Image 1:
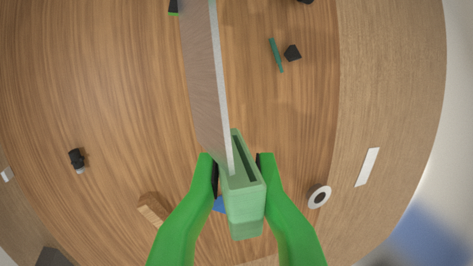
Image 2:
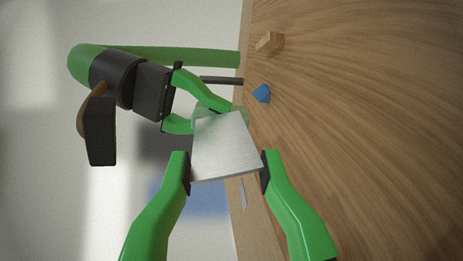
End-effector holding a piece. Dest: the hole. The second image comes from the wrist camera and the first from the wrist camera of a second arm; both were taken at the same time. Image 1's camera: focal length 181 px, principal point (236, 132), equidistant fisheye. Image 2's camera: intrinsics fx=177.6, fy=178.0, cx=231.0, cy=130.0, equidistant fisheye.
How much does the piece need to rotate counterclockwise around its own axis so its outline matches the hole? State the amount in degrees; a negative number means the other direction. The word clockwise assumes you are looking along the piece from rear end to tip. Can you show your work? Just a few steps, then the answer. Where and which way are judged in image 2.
Across its tip, its midline runs from (196, 120) to (239, 111)
Matched to the hole, that would run from (195, 114) to (239, 117)
So it's rolled about 18° counterclockwise
=> -18

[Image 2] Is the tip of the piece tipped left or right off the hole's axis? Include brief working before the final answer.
Tip at (217, 115)
50 mm back along its center line: (221, 143)
If it were straight, that would be at (215, 144)
The difference has a component of 6.3 px right
At about 1.38 px/mm, that's 6.3 / 1.38 = 4.6 mm
Its rear end leans asin(4.6 / 50) = 5° that way, so its tip points left
=> left

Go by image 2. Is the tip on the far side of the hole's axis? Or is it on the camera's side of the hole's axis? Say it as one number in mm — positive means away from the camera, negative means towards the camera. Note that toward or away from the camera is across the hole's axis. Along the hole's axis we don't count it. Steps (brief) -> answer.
Image 2: tip at (217, 115), hole at (215, 128)
Image 1: tip at (212, 154), hole at (242, 153)
Let g be the gap along the axis, d the offset away from image 2's camera, and s the offset to the right in image 2
s ≈ 0.6 mm
In image 2 it looks -12.5 mm out along the axis: 0.47 g + 0.88 d = -12.5
In image 1 it looks 0.1 mm out along the axis: 0.82 g + 0.13 d + 0.55 s = 0.1
Solving: g = 2.2 mm, d = -15.4 mm
=> -15.4

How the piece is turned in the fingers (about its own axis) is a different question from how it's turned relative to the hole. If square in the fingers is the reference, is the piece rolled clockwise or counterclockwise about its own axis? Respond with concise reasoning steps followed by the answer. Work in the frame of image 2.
Across its tip, its midline runs from (196, 120) to (239, 111)
Square in the fingers, that would run from (195, 117) to (239, 114)
So it's rolled about 10° counterclockwise
=> counterclockwise

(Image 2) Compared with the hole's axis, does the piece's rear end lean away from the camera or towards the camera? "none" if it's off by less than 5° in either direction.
none

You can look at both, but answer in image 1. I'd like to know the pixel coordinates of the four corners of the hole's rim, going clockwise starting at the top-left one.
(231, 135), (236, 134), (257, 180), (250, 182)

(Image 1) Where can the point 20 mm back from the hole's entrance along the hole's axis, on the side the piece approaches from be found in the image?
(240, 118)

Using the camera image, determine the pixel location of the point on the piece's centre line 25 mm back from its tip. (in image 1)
(204, 107)

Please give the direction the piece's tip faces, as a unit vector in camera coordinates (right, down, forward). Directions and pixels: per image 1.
[0.10, 0.91, 0.39]

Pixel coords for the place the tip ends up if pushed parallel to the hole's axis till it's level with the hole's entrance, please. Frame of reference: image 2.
(217, 115)

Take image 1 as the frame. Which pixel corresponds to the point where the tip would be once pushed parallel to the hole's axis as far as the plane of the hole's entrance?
(213, 158)

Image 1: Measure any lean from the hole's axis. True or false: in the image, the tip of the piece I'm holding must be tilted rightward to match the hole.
False

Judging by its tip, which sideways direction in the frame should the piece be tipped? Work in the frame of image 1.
Left
